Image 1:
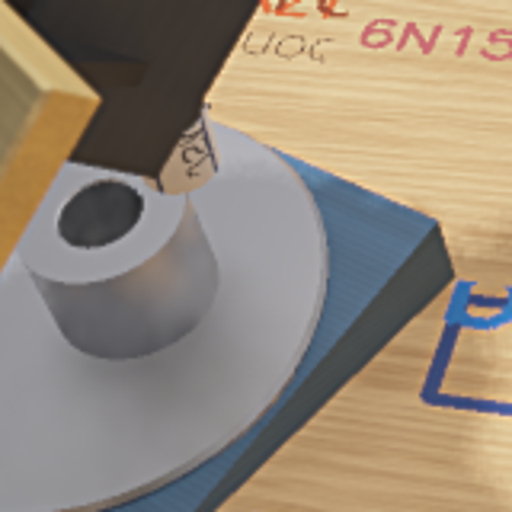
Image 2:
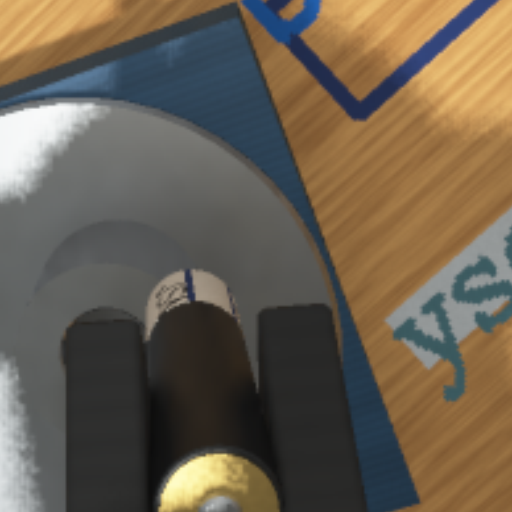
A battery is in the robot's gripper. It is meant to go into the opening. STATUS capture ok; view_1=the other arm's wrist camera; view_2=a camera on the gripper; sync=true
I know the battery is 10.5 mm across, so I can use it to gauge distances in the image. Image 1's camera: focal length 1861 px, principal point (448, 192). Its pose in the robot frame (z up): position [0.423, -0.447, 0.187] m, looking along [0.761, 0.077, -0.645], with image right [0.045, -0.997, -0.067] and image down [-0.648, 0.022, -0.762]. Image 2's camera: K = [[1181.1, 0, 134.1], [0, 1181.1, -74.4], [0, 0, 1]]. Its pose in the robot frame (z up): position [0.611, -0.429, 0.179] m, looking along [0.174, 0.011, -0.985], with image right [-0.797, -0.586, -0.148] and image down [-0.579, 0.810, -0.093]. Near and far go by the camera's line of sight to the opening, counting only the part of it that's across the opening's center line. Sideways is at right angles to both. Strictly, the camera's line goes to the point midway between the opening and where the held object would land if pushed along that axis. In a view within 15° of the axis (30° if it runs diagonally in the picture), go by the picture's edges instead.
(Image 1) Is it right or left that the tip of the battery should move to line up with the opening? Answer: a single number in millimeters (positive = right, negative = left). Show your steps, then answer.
Tip at (180, 164), opening at (99, 212)
Gap along the axis ≈ 11.1 mm
Pushed straight in, it lands at (203, 219)
Its miss has a component of 92.2 px right
Scale that way ≈ 7.59 px/mm
Offset = 92.2 / 7.59 = 12.1 mm
Final answer: -12.1
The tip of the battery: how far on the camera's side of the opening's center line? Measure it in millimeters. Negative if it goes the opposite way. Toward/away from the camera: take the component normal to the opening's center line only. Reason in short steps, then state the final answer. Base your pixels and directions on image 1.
Image 1: tip at (180, 164), opening at (99, 212)
Image 2: tip at (191, 313), opening at (107, 355)
Let g be the gap along the axis, d the offset away from image 1's camera, and s the offset to the right in image 1
s ≈ 12.1 mm
In image 1 it looks 1.2 mm out along the axis: 0.71 g + 0.7 d - 0.02 s = 1.2
In image 2 it looks 8.2 mm across the axis (right is positive): -1.0 d - 0.07 s = 8.2
Solving: g = 11.0 mm, d = -9.0 mm
Final answer: +9.0
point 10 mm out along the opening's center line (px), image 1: (75, 163)
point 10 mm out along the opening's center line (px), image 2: (98, 391)
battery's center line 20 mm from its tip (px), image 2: (201, 385)
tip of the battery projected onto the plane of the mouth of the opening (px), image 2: (194, 277)
